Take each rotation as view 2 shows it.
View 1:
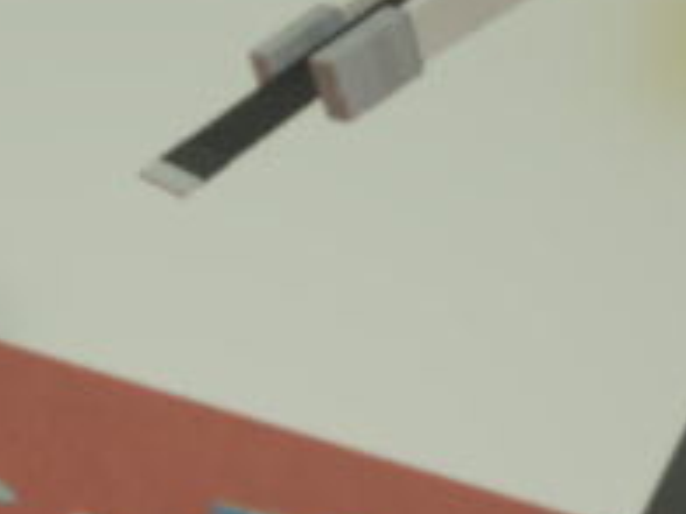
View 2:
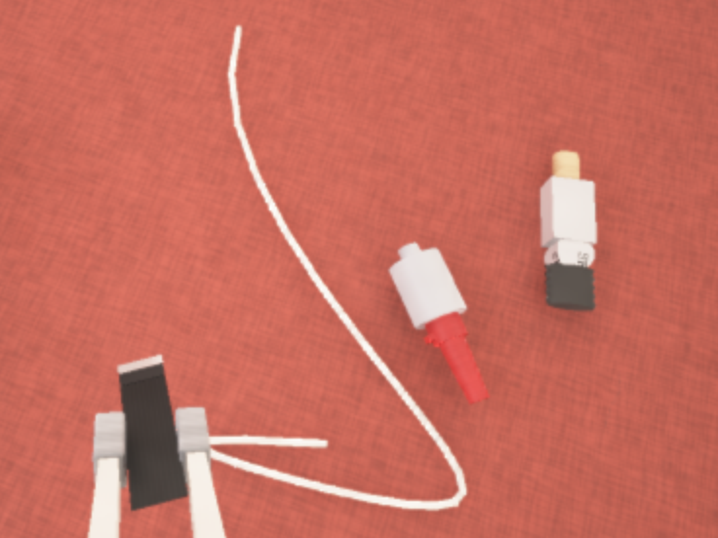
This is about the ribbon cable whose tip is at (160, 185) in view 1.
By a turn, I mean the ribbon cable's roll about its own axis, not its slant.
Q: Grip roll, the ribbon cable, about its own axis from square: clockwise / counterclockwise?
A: Counterclockwise
